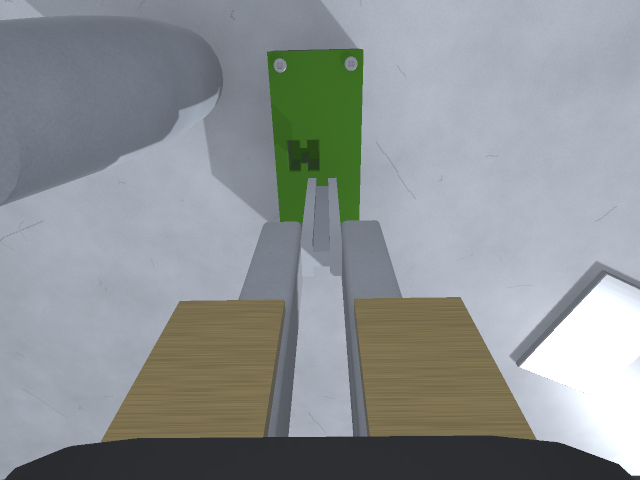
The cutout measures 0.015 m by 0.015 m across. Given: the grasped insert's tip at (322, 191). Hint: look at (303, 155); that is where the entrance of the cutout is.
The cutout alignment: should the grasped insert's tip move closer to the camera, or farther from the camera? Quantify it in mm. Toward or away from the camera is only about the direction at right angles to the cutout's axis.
closer, 12.1 mm
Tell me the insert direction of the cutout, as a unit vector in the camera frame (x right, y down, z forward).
[0.01, -0.45, 0.89]
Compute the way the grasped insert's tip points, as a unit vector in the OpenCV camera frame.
[0.01, -0.45, 0.89]
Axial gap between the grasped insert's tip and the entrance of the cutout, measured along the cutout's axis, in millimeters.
14.7 mm
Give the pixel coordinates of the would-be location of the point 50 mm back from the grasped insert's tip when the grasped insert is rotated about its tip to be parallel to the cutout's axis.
(321, 239)
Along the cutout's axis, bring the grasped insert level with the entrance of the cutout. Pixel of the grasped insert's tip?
(322, 181)
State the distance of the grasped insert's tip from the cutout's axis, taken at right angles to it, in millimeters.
16.1 mm
